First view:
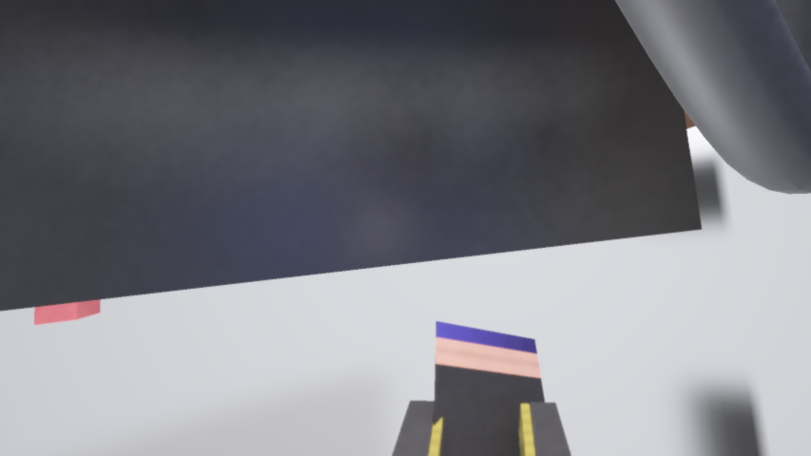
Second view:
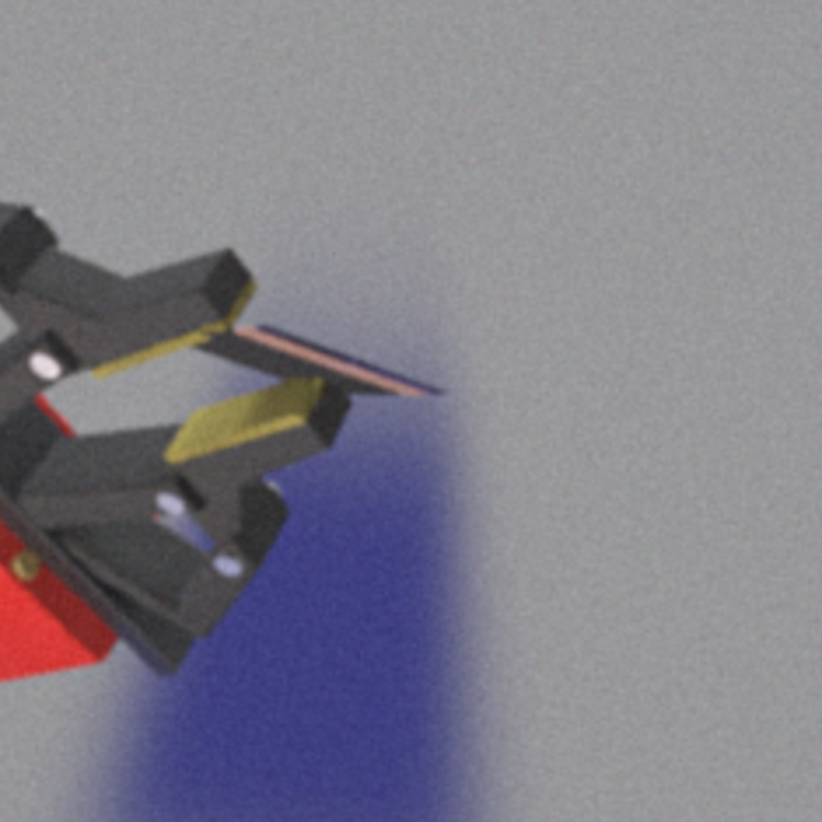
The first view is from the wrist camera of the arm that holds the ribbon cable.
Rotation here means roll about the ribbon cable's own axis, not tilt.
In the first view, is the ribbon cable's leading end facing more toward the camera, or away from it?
away
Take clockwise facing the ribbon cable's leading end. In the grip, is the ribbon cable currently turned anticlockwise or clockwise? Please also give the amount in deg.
anticlockwise, 28.6 degrees
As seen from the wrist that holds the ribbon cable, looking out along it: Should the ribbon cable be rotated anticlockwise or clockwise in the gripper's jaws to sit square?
anticlockwise
